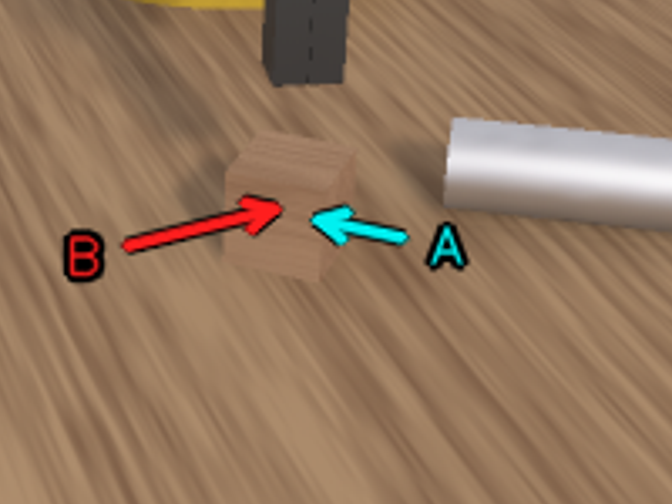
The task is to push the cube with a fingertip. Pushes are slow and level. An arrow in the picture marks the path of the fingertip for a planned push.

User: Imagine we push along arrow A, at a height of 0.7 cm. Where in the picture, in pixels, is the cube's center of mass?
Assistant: (289, 204)

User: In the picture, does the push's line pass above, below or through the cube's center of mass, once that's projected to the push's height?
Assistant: Above it

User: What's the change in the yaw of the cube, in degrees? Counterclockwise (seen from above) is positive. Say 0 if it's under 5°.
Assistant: 33
